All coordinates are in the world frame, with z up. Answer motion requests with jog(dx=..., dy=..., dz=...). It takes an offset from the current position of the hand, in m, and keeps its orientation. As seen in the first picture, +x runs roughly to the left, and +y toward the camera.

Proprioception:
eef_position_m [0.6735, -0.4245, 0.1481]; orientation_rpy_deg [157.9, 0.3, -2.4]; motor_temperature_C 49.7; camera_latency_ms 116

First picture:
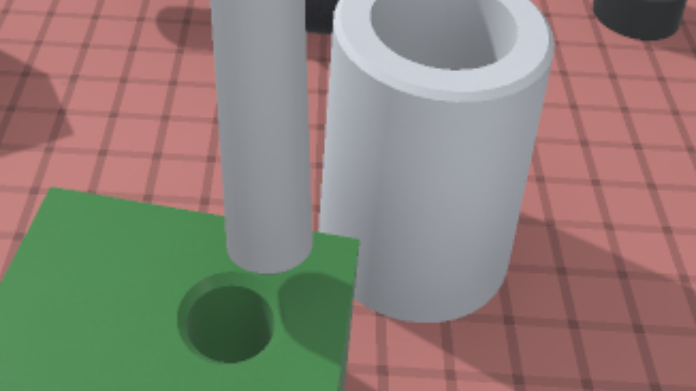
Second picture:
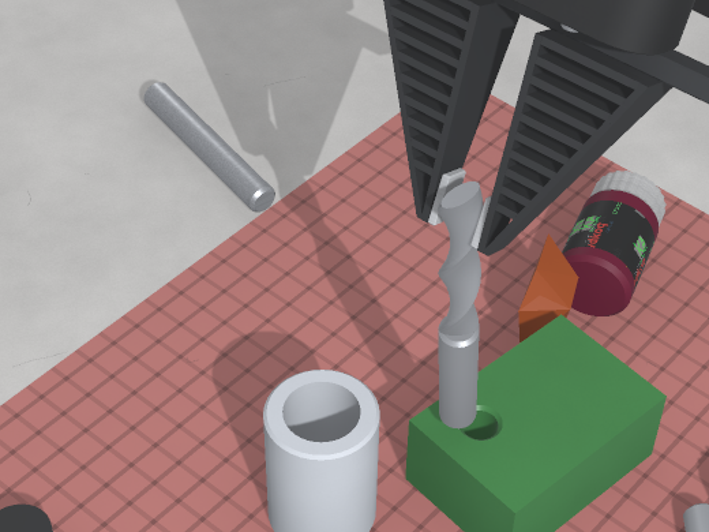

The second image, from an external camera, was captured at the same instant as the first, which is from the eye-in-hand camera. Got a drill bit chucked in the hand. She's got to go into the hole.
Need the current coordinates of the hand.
[0.6735, -0.4245, 0.1481]
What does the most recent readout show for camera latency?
116 ms
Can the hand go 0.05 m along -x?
jog(dx=-0.0500, dy=0.0000, dz=0.0000)
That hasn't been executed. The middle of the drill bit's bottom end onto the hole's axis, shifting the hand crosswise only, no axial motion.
jog(dx=0.0058, dy=0.0061, dz=0.0000)
